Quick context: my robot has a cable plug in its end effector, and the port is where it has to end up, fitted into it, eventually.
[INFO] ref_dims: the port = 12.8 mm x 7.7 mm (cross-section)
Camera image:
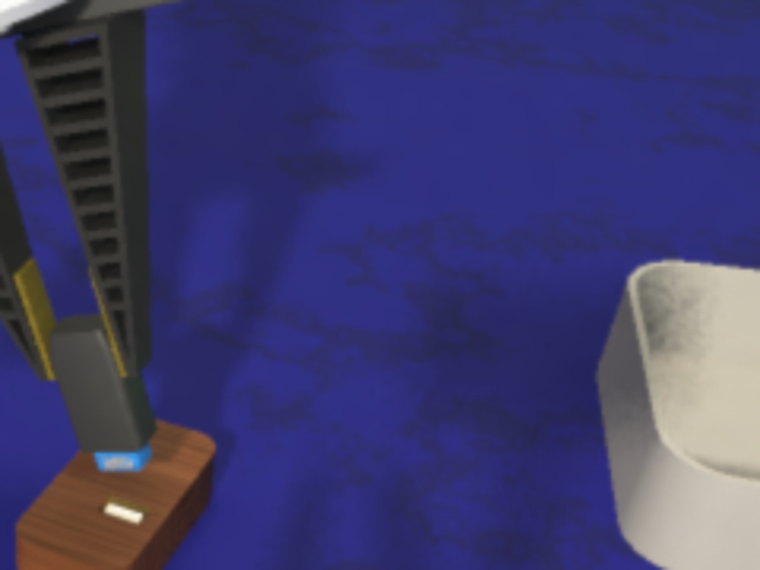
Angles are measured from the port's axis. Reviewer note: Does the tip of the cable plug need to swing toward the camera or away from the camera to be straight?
The tip needs to swing 7° away from the camera.
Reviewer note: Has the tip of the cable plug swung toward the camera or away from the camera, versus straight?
The tip has swung 7° toward the camera.
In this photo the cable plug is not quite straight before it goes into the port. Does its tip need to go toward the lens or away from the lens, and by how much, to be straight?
Away from the lens, 7°
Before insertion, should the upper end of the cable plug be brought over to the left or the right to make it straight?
right
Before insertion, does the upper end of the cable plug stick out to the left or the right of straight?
left
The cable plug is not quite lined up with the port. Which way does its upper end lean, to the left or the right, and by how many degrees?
To the left, 18°
